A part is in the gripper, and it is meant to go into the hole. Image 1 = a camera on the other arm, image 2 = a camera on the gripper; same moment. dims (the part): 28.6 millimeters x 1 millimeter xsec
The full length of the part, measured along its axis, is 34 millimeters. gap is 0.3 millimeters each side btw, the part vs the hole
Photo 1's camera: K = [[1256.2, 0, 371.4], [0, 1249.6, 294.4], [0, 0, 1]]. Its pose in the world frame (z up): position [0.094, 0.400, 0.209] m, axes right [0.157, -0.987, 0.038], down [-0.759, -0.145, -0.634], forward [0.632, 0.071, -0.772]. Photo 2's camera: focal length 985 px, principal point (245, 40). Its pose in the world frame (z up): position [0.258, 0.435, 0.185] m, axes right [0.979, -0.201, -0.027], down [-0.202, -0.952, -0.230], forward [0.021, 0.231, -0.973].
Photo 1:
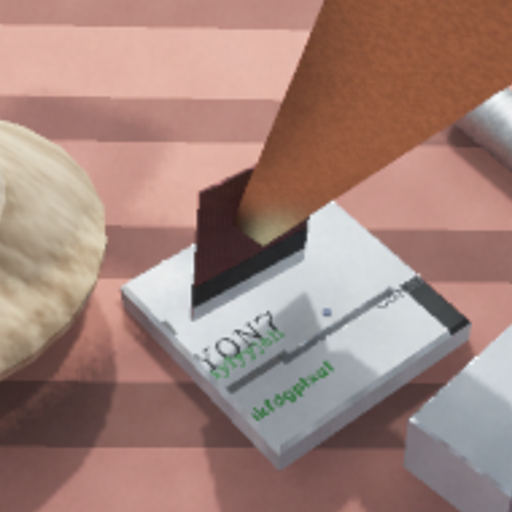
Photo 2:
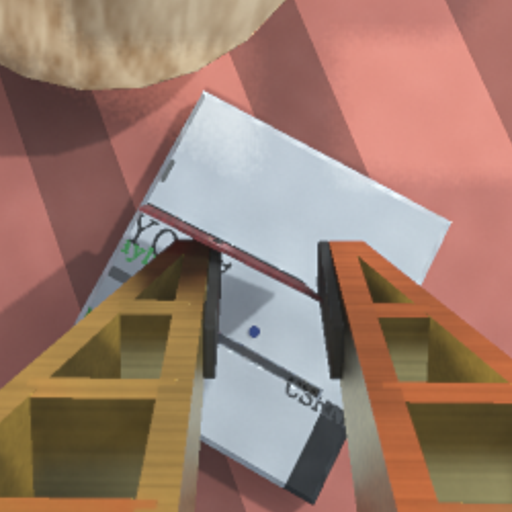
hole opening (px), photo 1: (339, 324)
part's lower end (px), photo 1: (248, 289)
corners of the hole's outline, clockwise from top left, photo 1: (280, 358), (390, 287), (395, 291), (285, 363)
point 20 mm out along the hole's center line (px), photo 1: (341, 260)
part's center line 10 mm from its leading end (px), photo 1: (252, 254)
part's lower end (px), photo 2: (222, 242)
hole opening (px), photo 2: (243, 352)
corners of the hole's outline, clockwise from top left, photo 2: (172, 306), (321, 390), (316, 399), (167, 314)
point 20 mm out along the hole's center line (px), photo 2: (239, 362)
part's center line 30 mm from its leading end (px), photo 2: (231, 253)
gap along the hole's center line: 7 mm
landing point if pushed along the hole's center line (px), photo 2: (224, 243)
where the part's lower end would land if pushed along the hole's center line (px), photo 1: (249, 309)
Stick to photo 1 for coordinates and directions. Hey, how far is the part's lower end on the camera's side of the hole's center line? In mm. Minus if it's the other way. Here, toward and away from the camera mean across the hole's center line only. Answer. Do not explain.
-4
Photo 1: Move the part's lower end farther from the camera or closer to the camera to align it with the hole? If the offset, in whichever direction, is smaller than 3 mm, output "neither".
closer
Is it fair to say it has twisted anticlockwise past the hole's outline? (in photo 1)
Yes
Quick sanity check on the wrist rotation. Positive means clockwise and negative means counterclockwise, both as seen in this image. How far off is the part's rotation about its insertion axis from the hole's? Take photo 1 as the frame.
-2°
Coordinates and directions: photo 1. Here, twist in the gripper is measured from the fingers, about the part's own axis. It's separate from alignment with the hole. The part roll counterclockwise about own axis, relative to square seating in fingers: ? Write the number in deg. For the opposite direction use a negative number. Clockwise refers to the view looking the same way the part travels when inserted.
-26
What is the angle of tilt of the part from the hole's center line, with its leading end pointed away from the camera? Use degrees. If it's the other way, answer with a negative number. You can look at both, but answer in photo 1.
-3
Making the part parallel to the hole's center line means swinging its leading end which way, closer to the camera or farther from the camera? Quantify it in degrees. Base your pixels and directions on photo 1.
farther, 3°
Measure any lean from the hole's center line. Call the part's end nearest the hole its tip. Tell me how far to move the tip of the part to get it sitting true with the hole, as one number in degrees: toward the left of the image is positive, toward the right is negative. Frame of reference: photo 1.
-6°
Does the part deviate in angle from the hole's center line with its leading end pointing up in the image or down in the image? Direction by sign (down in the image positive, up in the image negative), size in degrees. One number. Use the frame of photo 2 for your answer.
-5
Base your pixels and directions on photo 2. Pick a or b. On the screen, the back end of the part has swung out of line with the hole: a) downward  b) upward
a
